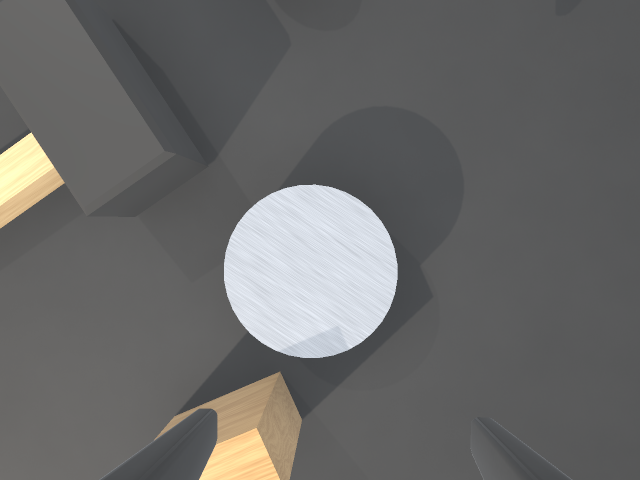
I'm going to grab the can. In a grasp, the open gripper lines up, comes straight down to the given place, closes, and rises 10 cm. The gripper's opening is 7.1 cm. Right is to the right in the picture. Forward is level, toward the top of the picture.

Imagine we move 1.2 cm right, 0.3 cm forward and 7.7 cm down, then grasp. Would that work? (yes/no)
no

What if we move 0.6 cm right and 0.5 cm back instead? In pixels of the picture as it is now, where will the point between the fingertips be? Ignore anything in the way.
(364, 448)
